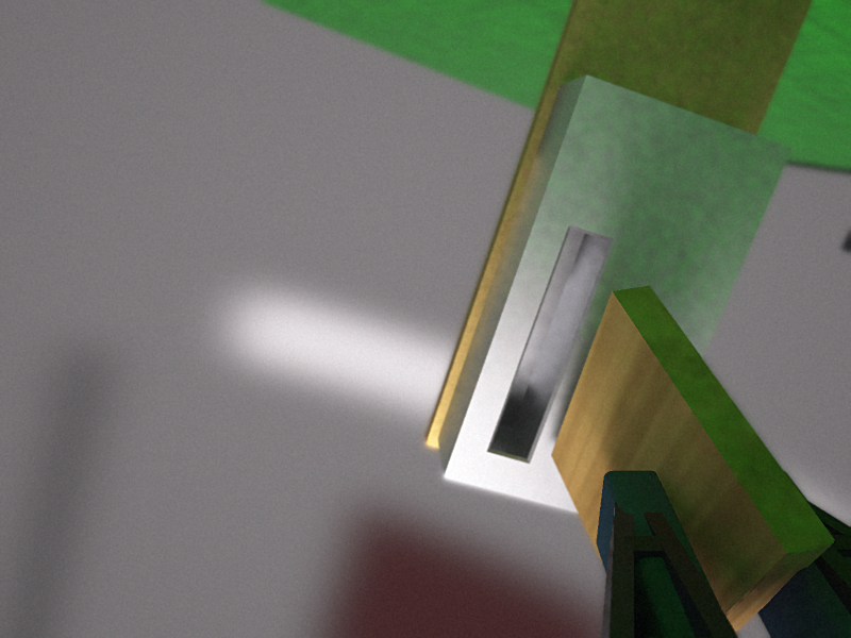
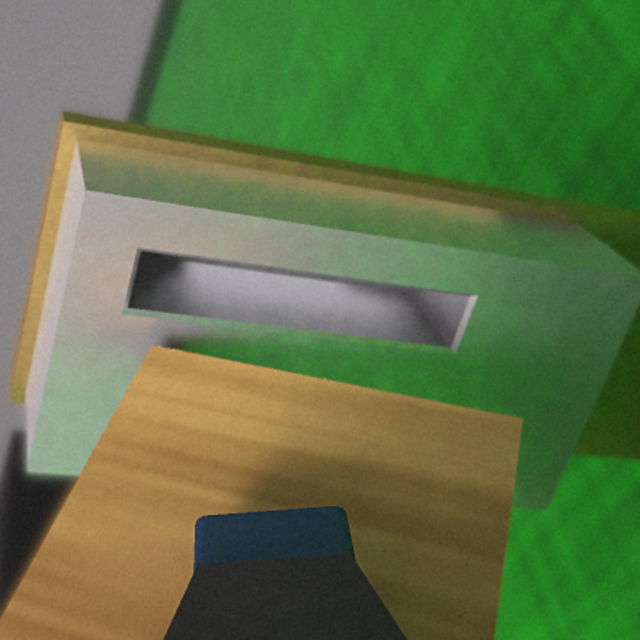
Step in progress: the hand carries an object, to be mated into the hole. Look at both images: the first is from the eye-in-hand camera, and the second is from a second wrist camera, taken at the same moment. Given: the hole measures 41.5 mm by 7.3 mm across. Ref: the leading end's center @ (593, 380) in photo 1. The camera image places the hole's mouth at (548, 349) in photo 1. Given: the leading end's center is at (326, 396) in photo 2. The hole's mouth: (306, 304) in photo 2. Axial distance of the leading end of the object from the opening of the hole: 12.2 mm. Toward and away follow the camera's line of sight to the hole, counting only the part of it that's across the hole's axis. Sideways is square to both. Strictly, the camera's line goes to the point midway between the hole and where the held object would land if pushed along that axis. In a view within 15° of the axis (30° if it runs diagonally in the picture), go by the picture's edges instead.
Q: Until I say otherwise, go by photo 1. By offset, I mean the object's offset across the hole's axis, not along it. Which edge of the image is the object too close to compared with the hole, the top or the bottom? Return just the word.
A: bottom
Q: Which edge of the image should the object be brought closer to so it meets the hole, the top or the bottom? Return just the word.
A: top
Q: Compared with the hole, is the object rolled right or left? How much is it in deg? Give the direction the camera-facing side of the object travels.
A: left, 19 degrees
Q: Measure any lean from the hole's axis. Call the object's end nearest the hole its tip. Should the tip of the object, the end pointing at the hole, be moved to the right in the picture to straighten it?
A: Yes
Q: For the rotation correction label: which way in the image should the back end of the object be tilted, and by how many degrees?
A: Left, 13°
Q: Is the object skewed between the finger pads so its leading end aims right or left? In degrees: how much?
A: left, 16 degrees
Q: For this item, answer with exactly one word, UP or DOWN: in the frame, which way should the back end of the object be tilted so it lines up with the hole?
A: UP
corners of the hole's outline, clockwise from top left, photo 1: (571, 228), (611, 241), (527, 460), (490, 450)
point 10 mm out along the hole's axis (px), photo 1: (563, 367)
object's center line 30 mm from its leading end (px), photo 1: (694, 559)
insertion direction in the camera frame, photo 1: [-0.05, -0.24, 0.97]
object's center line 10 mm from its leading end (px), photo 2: (300, 471)
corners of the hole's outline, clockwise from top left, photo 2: (141, 252), (472, 298), (452, 350), (127, 310)
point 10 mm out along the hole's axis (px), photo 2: (332, 349)
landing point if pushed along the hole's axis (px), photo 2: (295, 337)
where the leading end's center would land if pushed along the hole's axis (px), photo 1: (572, 357)
